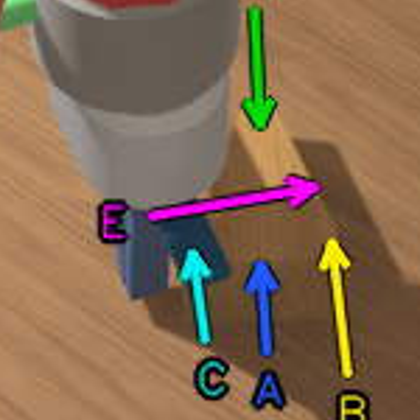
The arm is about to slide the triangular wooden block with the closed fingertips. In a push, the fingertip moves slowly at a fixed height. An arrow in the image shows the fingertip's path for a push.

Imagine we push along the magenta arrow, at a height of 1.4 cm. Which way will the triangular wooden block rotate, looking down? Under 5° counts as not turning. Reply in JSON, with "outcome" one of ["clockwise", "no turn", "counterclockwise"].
{"outcome": "clockwise"}

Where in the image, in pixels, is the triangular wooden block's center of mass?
(261, 226)

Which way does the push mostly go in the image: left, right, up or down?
right

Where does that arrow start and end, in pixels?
From (152, 215) to (313, 187)
